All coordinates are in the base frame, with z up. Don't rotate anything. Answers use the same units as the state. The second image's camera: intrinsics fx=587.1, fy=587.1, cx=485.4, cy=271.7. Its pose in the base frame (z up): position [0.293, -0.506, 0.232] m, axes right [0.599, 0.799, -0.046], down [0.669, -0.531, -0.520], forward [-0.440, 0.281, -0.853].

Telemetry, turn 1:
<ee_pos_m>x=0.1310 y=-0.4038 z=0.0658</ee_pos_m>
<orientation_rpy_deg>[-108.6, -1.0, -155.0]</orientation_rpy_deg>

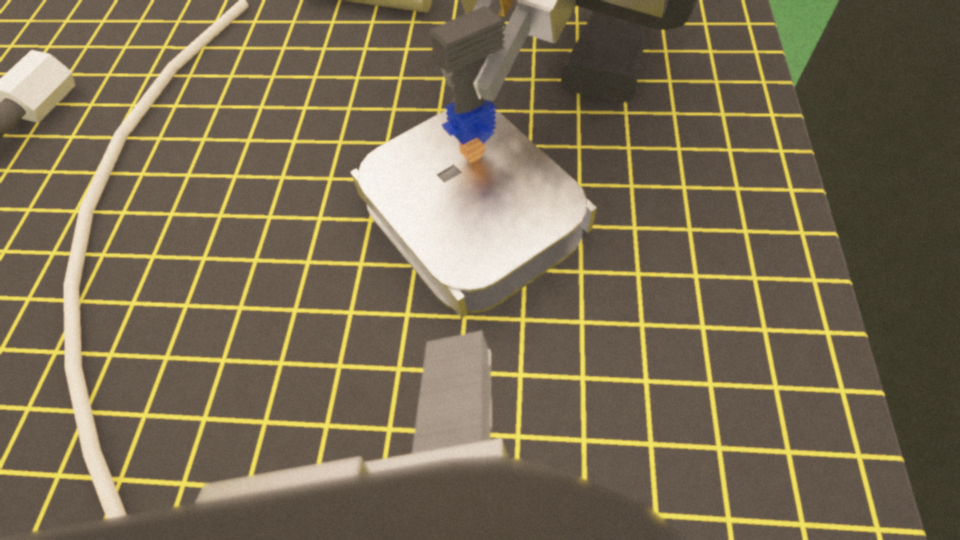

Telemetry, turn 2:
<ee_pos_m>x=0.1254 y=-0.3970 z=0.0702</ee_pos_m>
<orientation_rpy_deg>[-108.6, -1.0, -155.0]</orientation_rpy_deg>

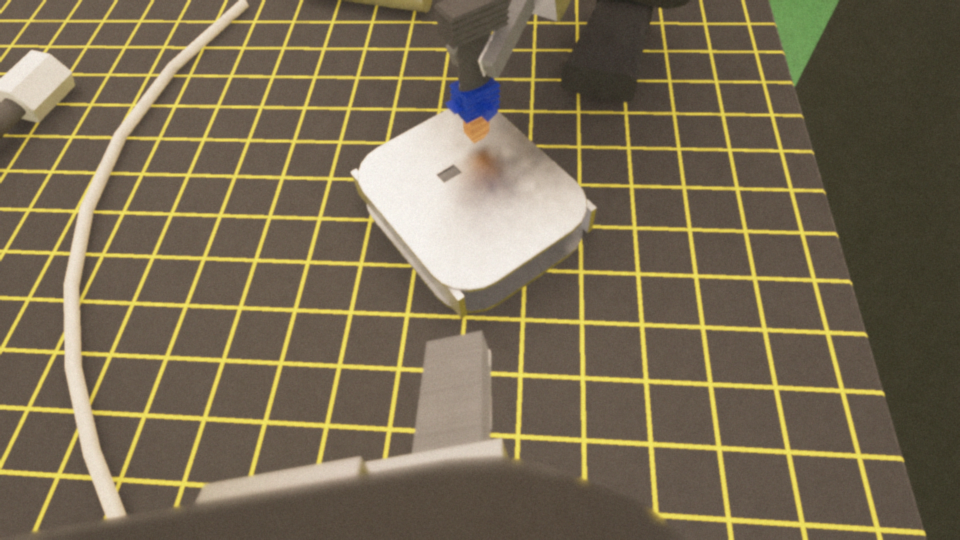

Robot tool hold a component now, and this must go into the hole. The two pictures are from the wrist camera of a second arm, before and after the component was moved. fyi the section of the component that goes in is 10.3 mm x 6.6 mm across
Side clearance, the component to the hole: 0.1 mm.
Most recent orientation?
[-108.6, -1.0, -155.0]
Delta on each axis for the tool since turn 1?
x=-0.0056 y=0.0068 z=0.0044
